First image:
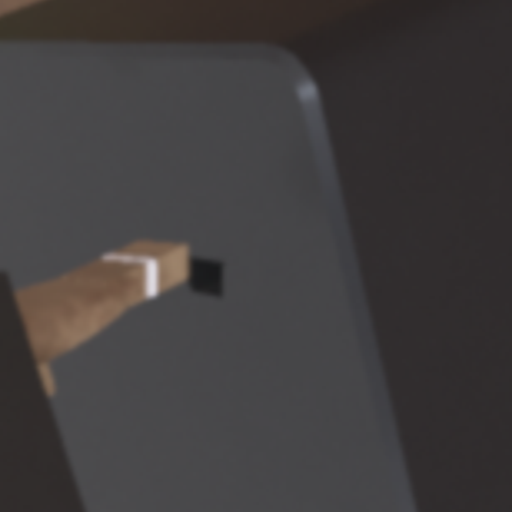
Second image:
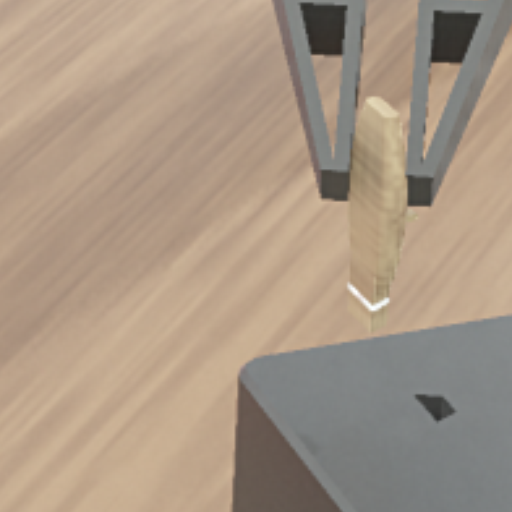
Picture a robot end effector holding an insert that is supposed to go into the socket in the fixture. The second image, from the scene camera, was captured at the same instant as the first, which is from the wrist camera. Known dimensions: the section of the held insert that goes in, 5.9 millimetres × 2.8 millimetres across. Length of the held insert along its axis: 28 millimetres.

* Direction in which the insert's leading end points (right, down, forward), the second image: [-0.01, 0.86, 0.50]
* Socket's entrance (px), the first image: (202, 276)
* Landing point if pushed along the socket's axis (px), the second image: (365, 379)
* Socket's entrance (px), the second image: (437, 405)
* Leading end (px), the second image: (369, 320)
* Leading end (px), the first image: (169, 259)
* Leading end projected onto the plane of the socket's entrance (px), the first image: (251, 219)
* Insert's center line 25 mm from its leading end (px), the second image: (381, 129)
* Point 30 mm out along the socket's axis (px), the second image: (457, 178)
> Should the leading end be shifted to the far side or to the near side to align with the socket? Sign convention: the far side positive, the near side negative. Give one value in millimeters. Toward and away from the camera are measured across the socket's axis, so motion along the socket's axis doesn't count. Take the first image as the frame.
9.7
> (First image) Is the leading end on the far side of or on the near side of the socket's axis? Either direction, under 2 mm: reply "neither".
Near side
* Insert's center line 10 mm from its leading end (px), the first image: (60, 309)
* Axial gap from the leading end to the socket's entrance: 8.1 mm
